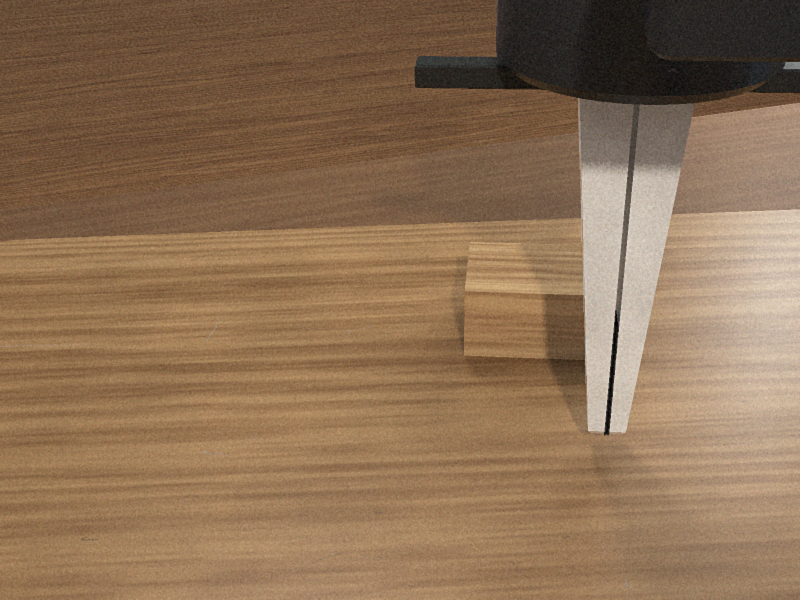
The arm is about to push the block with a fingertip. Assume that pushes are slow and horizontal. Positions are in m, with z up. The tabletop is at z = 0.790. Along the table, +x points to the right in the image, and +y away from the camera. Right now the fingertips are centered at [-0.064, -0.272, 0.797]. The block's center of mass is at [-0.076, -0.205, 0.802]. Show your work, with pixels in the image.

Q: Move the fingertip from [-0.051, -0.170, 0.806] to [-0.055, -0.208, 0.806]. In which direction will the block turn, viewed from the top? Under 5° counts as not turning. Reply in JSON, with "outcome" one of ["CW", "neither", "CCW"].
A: Center of mass: [537, 299]
Path: [594, 244] to [600, 293]
Looking along the push, its line passes 0.021 m left of the center of mass.
Pushing on the left turns it clockwise.
Answer: {"outcome": "CW"}
